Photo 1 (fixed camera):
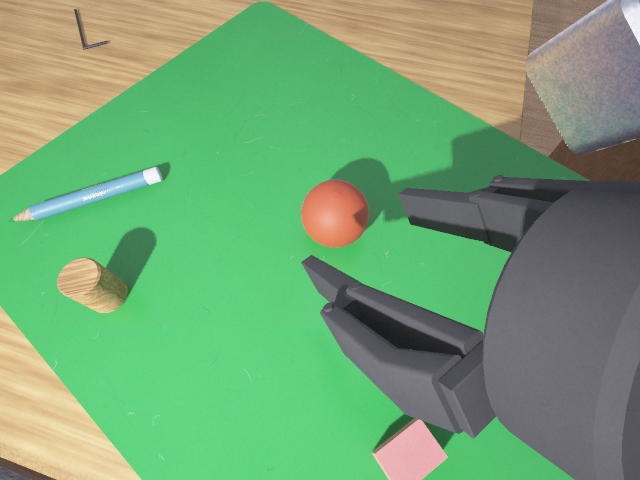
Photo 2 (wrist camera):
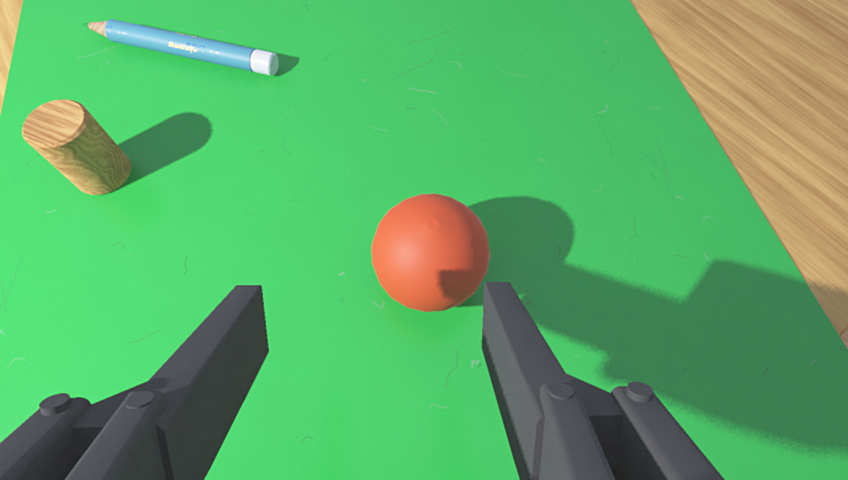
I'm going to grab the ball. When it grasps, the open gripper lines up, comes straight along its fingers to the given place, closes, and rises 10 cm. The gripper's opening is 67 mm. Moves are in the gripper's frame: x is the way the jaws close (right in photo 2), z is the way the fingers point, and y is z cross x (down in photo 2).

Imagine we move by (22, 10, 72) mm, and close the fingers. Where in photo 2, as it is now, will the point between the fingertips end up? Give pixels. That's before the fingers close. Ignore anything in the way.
(432, 264)

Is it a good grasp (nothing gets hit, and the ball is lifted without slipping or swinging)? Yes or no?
Yes

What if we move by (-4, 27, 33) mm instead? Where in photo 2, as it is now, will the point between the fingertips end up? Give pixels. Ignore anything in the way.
(370, 340)

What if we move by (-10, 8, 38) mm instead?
(356, 291)

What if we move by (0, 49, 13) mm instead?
(381, 423)

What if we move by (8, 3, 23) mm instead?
(400, 295)
